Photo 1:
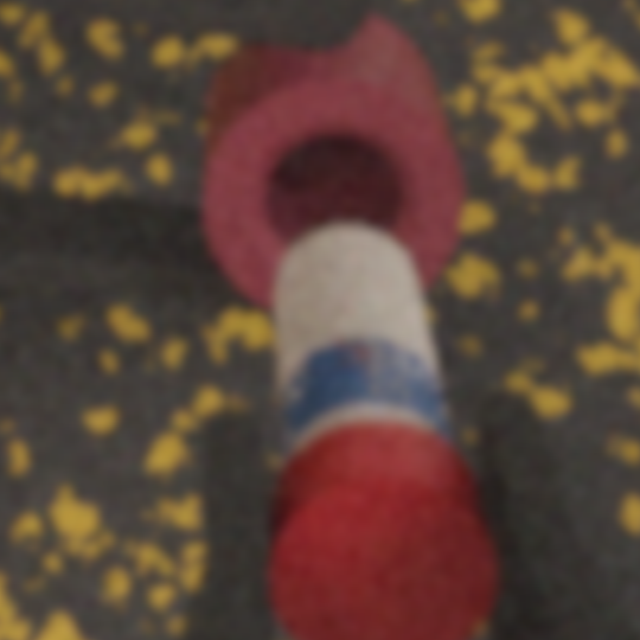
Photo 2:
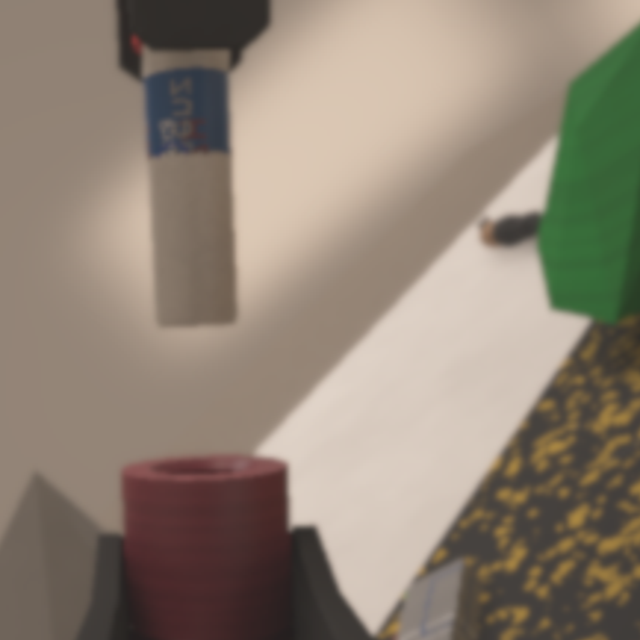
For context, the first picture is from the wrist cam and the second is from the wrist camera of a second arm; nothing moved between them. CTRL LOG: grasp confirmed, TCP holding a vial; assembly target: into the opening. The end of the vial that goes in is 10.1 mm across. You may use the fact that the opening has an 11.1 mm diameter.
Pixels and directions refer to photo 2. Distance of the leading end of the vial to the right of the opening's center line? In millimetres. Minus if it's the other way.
-0.1
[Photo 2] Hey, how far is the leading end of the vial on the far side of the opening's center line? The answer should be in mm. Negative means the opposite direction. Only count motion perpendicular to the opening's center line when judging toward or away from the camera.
0.0
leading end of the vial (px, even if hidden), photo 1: [345, 288]
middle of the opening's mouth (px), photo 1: [333, 205]
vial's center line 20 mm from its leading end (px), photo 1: [361, 411]
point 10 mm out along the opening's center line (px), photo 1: [340, 252]
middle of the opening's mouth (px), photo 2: [203, 466]
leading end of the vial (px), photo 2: [197, 326]
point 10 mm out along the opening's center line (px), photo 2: [200, 384]
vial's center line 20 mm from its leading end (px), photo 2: [189, 158]
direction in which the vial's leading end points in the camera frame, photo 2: [0.05, 1.00, 0.07]
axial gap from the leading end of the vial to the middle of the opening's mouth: 17.1 mm
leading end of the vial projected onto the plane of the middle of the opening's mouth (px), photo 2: [203, 466]
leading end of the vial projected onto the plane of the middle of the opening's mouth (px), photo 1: [333, 204]
